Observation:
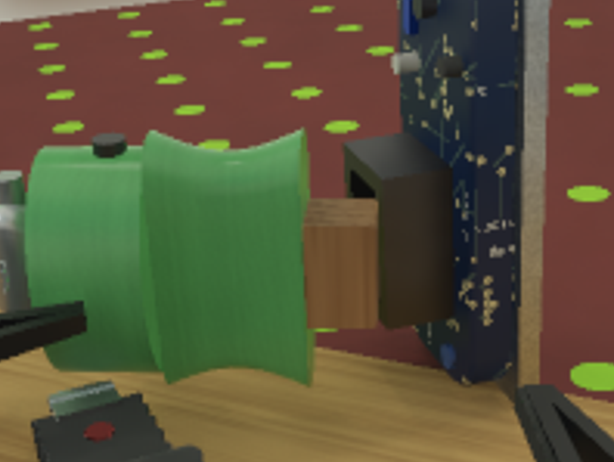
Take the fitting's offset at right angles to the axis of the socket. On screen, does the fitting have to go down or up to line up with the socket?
Up

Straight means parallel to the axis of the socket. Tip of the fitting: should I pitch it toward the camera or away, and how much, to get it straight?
Away, 19°

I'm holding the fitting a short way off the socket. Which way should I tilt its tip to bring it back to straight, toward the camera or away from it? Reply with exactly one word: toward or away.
away

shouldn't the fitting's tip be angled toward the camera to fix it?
no

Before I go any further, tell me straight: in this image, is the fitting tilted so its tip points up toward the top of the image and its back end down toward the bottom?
No

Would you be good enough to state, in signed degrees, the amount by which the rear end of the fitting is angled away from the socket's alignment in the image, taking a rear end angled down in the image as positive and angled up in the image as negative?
-10°

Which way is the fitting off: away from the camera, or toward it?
toward
